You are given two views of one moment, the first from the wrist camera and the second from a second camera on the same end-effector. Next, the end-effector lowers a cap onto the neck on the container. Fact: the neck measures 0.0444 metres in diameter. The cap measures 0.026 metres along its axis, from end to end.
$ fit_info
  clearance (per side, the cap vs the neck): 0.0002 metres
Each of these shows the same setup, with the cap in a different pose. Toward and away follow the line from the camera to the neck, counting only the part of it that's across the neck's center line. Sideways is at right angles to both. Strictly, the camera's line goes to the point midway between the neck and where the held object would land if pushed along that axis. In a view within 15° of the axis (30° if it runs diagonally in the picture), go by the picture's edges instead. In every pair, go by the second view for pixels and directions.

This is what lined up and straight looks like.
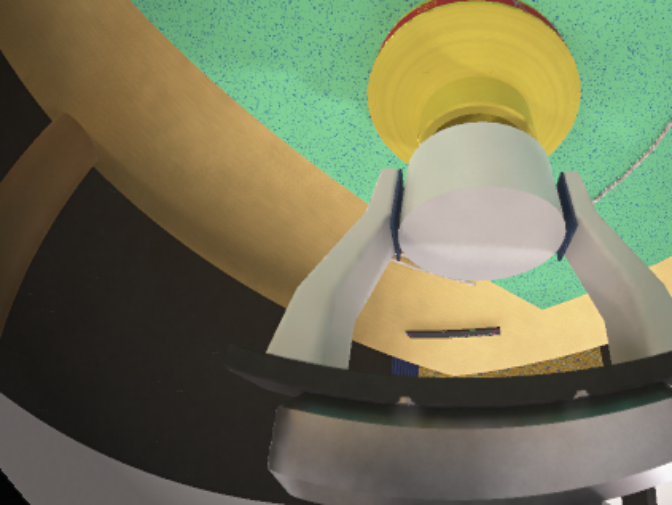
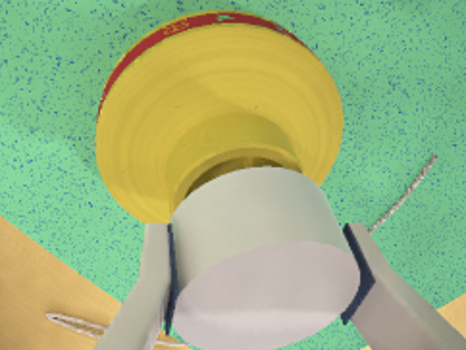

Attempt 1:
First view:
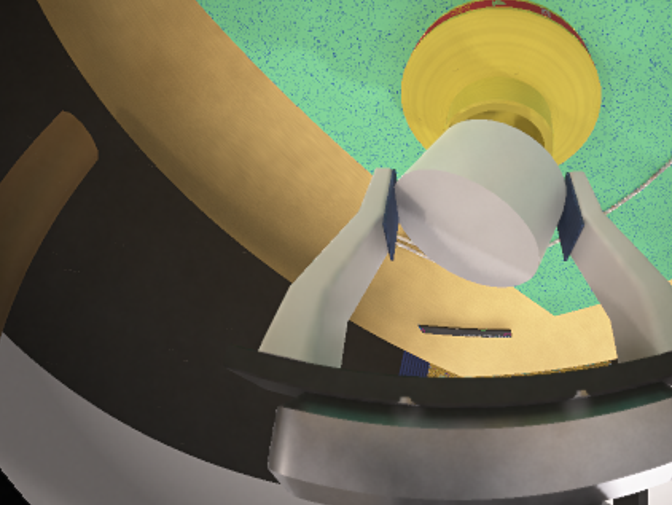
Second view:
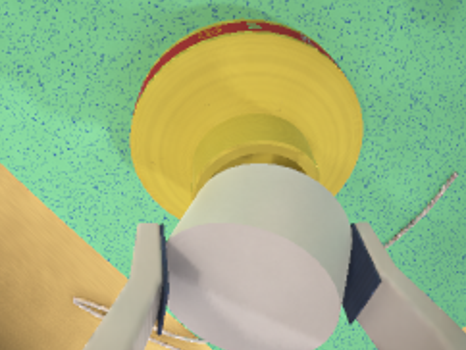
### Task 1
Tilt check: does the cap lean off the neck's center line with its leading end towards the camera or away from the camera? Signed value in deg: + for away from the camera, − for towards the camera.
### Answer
9

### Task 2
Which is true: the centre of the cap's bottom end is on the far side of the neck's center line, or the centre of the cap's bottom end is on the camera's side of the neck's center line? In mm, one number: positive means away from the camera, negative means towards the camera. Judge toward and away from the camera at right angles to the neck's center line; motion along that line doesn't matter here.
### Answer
-3.6

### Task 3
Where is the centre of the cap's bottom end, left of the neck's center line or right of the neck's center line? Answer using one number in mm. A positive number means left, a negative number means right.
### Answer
-1.6
